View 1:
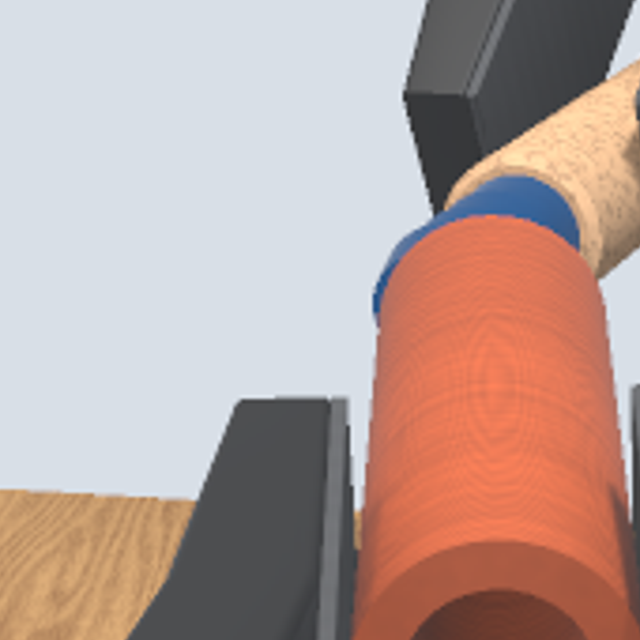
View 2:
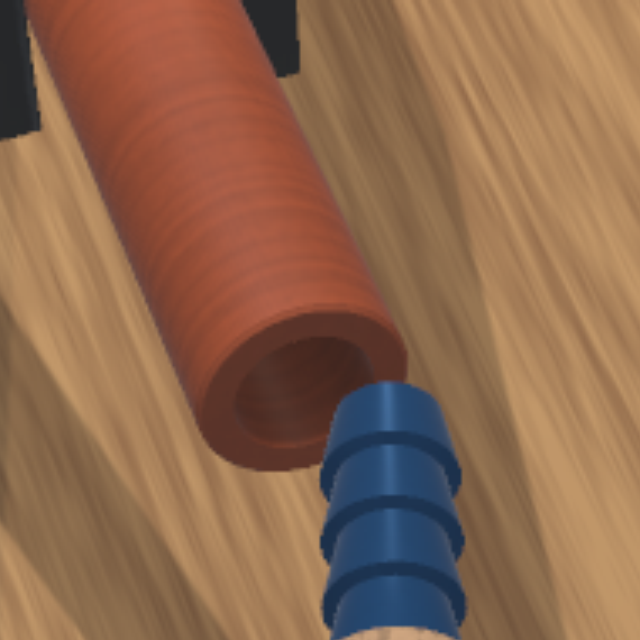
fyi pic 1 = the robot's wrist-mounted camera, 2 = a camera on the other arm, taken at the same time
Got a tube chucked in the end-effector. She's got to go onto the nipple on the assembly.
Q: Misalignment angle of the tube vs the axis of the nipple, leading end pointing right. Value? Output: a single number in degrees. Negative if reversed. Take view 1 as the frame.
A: -17
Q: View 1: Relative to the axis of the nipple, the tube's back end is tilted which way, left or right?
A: right
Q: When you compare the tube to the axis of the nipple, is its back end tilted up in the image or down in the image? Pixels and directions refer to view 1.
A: down
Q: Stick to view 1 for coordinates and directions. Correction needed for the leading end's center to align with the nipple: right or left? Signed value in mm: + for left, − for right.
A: +4.6
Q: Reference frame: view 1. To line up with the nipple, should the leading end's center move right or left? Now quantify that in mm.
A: 4.6 mm left
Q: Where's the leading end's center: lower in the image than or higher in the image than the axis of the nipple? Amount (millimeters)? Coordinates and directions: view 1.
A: 0.1 mm lower
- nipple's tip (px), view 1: (424, 308)
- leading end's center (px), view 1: (492, 325)
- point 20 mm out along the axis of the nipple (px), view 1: (299, 401)
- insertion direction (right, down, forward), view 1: [0.28, -0.34, 0.90]
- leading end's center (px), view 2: (304, 393)
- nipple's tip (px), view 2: (388, 420)
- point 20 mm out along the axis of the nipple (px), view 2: (381, 161)
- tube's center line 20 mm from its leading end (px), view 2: (200, 161)
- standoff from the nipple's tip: 2.2 mm
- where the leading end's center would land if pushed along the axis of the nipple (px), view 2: (304, 423)
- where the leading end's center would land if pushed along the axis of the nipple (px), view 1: (504, 315)
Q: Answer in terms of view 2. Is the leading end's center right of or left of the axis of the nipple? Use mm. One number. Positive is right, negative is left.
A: -4.6
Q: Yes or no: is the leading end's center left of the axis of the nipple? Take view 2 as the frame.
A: yes
